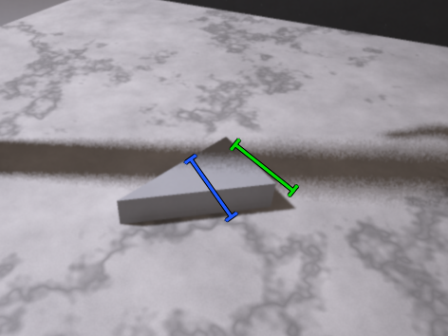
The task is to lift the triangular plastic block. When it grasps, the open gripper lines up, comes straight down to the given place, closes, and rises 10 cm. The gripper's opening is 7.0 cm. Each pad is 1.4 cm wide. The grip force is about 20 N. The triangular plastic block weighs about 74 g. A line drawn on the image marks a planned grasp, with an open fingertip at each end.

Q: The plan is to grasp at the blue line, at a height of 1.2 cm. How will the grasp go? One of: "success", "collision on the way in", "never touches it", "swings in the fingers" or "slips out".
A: success
